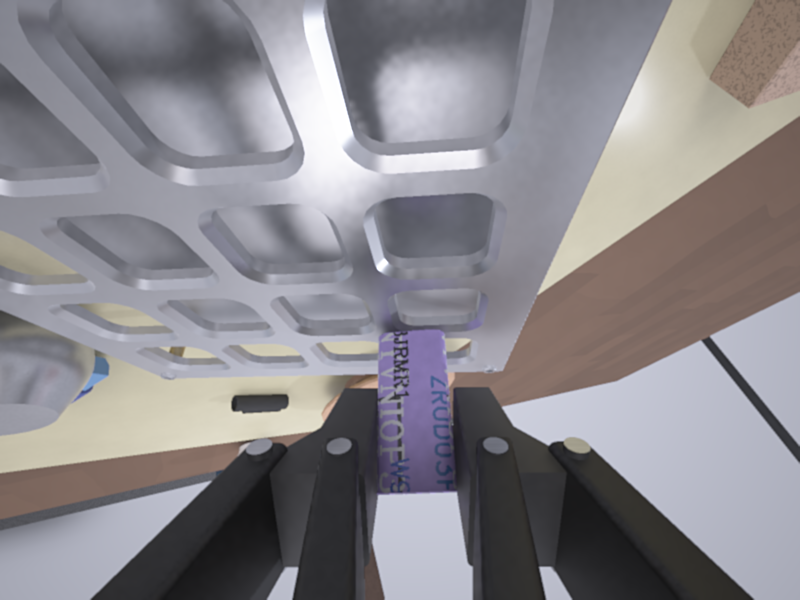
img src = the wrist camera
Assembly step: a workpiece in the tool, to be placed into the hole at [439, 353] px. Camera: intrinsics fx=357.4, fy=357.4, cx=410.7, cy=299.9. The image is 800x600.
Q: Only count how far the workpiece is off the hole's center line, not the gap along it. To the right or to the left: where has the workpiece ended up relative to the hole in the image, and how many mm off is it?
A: To the left, 7.8 mm

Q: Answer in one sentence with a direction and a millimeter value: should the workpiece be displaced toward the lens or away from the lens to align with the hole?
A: It should be displaced 12.4 mm away from the lens.

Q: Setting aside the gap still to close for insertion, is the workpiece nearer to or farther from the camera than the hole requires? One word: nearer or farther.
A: nearer

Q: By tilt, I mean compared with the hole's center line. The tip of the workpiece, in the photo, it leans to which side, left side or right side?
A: left

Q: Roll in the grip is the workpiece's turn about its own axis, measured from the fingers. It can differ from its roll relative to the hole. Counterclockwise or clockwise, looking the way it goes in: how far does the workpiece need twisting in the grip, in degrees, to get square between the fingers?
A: clockwise, 6 degrees

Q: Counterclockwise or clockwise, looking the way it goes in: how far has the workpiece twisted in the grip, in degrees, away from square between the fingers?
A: counterclockwise, 6 degrees
